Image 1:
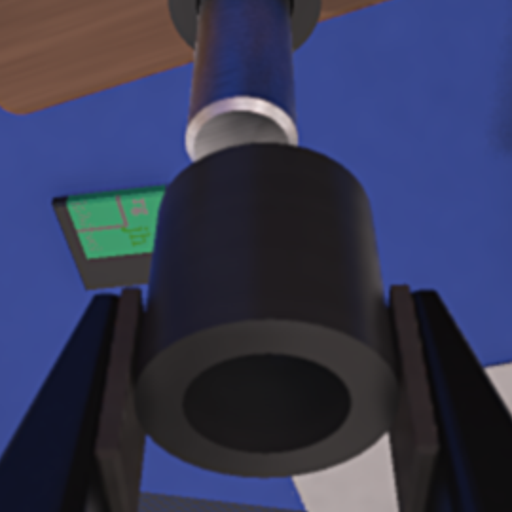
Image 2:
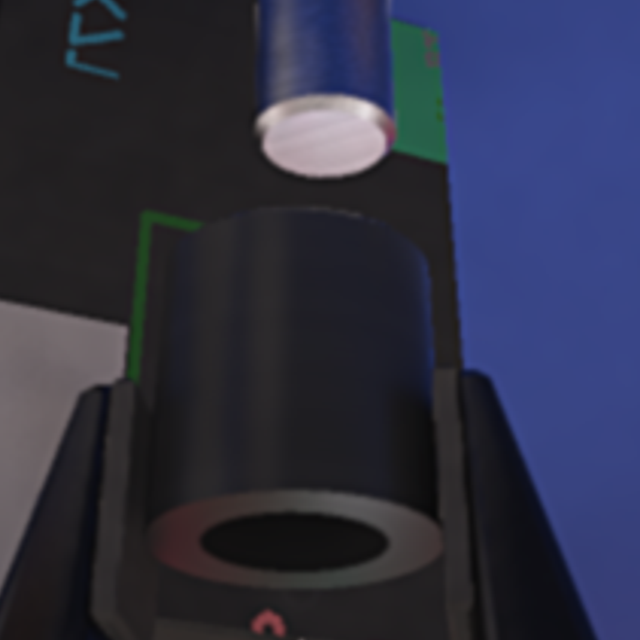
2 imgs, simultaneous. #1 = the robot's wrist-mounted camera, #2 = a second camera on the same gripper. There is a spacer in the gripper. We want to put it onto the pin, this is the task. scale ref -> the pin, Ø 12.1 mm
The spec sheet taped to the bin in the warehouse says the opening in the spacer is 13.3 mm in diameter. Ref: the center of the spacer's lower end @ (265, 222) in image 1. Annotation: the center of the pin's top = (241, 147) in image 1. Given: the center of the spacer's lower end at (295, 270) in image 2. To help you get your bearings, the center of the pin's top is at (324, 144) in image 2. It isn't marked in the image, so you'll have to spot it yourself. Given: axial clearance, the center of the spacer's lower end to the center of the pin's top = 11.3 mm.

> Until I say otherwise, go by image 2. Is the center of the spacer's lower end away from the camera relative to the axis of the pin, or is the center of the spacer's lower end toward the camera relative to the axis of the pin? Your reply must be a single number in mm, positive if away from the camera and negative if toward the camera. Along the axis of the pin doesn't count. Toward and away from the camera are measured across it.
0.2
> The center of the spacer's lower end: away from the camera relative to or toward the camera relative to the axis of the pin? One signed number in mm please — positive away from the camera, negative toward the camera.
0.2
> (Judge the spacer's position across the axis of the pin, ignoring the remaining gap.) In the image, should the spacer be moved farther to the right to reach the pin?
Yes
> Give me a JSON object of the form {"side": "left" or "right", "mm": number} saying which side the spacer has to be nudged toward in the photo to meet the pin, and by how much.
{"side": "right", "mm": 2.4}
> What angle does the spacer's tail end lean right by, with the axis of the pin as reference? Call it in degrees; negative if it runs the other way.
0
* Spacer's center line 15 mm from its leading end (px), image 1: (266, 350)
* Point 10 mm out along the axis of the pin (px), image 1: (240, 213)
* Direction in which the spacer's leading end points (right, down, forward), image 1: [-0.01, -0.59, 0.80]
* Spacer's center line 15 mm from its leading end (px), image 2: (294, 465)
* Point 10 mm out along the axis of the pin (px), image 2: (325, 254)
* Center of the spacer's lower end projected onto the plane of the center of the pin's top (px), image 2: (296, 145)
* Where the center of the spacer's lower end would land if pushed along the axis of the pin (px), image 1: (264, 147)
